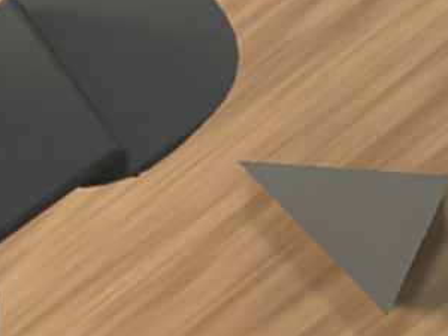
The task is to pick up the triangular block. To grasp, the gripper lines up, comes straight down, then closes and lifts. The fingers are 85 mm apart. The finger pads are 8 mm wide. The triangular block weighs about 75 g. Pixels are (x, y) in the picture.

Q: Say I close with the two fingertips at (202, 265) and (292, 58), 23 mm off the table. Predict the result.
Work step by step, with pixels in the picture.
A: Way in: clear.
The fingers overlap it by 19 mm from their tips.
Width at the pads: 3 mm
Once gripped, the pads press on it about 20° from head-on.
Weight: about 75 g
Center of mass: (358, 217), 45 mm horizontally from the middle of where it's gripped
The pads can hold that.
Answer: It's held firmly, and lifts cleanly.
